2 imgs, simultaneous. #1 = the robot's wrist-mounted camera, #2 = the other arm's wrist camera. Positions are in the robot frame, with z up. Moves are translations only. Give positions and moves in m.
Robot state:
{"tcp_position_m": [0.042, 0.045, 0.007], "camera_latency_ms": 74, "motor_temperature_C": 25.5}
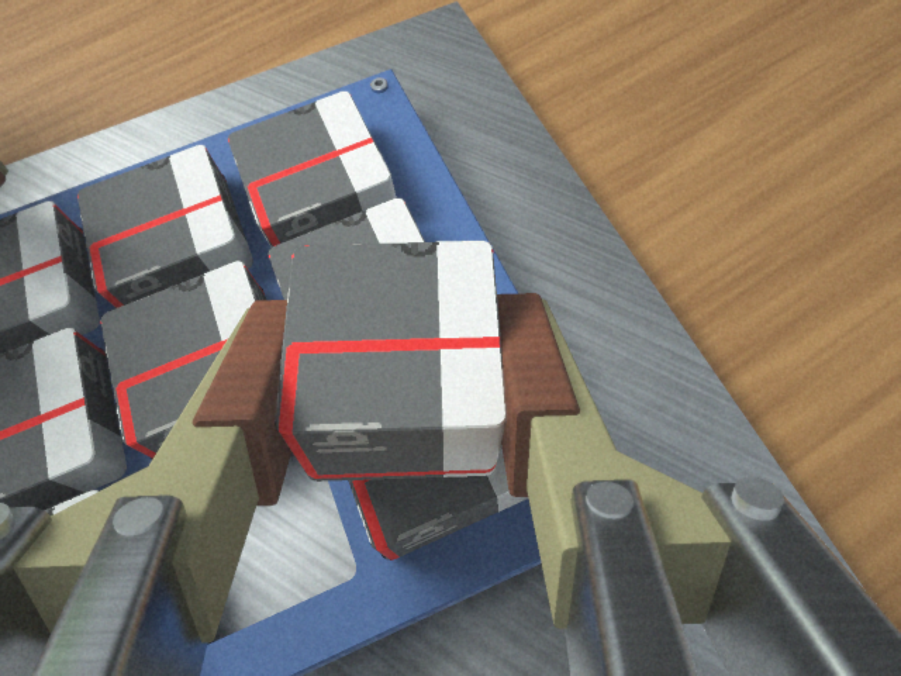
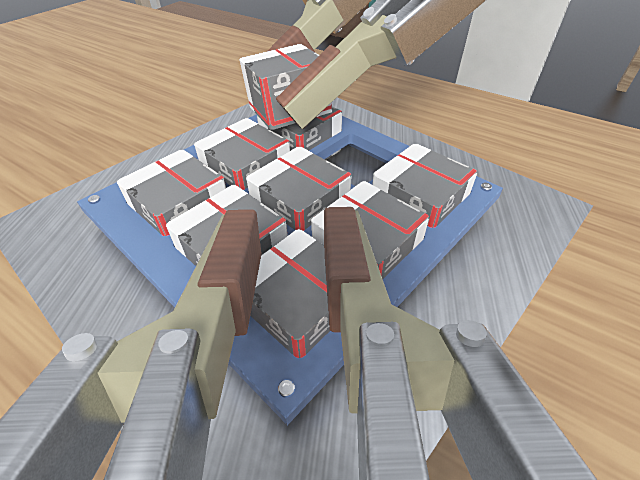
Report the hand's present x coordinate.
0.042 m
